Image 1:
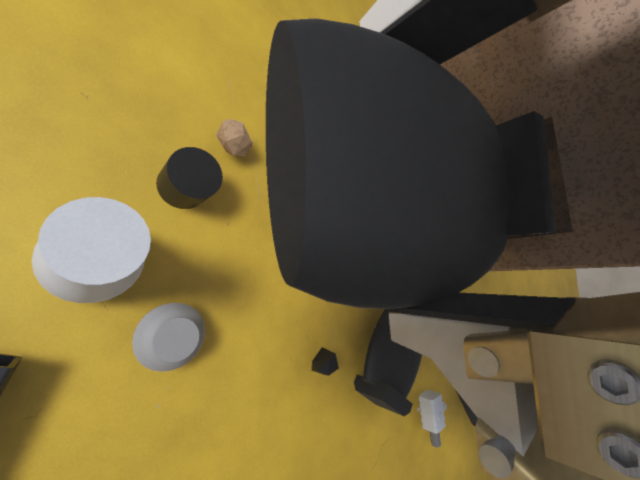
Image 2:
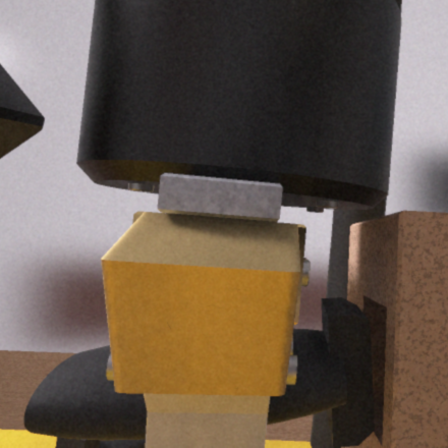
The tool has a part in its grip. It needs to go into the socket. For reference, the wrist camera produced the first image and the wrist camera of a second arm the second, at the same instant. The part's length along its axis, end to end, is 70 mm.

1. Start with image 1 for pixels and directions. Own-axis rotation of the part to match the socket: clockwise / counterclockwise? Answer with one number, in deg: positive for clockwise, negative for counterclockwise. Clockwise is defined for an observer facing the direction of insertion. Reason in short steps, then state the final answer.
Across its tip, its midline runs from [492, 146] to [499, 229]
Matched to the socket, that would run from [490, 147] to [501, 229]
So it's rolled about 2° clockwise
Final answer: -2

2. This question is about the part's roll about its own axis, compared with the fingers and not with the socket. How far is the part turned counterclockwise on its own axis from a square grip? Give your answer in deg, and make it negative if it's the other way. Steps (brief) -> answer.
Across its tip, its midline runs from [492, 146] to [499, 229]
Square in the fingers, that would run from [491, 146] to [500, 229]
So it's rolled about 0°
Final answer: 0

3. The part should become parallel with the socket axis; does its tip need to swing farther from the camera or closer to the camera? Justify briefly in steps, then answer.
If it were straight, the part would be seen about 20° from end-on
It's seen about 26° from end-on
Its back end leans 26 - 20 = 6° farther from the camera, so its tip points closer to the camera
Final answer: farther
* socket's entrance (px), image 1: [498, 188]
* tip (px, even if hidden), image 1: [495, 187]
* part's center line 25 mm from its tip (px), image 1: [447, 179]
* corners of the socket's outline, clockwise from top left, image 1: [442, 155], [552, 116], [572, 232], [455, 244]
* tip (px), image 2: [365, 361]
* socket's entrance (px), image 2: [371, 362]
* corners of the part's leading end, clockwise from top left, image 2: [357, 305], [370, 321], [374, 430], [360, 395]
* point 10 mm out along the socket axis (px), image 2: [333, 362]
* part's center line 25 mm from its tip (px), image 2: [265, 370]
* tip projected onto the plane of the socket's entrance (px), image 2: [371, 361]
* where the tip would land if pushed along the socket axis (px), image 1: [498, 188]
